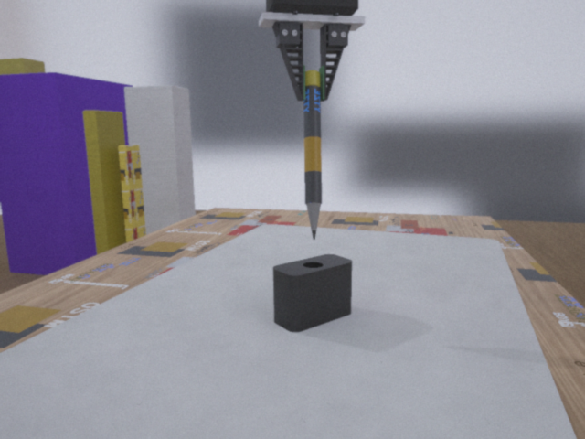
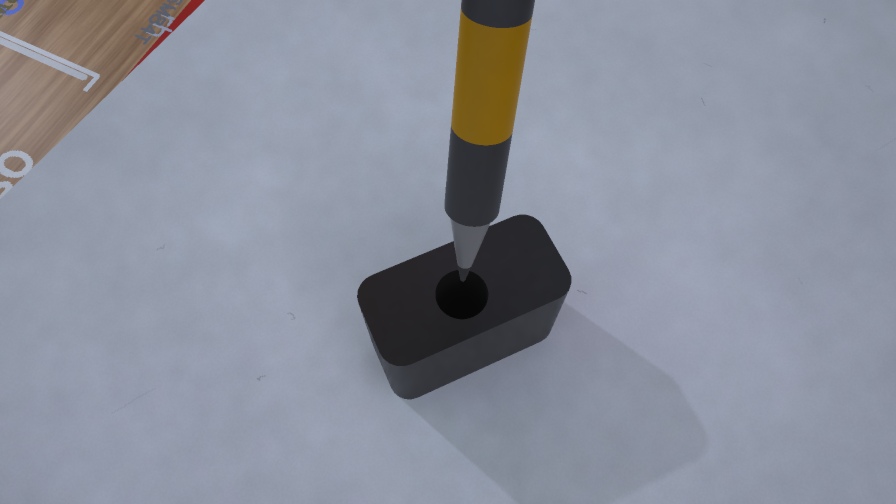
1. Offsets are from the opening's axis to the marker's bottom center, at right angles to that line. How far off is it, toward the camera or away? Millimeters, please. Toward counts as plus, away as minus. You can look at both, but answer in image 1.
+4.1 mm
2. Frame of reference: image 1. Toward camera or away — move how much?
4.1 mm away from the camera.
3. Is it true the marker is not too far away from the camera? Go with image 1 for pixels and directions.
Yes
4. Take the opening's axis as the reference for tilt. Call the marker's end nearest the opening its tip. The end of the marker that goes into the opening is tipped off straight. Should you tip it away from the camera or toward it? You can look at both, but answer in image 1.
away
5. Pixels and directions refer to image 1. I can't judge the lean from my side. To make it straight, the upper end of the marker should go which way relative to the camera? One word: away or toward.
toward
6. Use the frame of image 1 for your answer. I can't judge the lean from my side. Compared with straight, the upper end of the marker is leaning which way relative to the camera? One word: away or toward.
away
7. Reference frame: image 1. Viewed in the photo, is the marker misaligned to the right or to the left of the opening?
Right
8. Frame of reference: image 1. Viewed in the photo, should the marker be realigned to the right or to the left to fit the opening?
Left
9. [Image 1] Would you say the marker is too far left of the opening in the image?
No
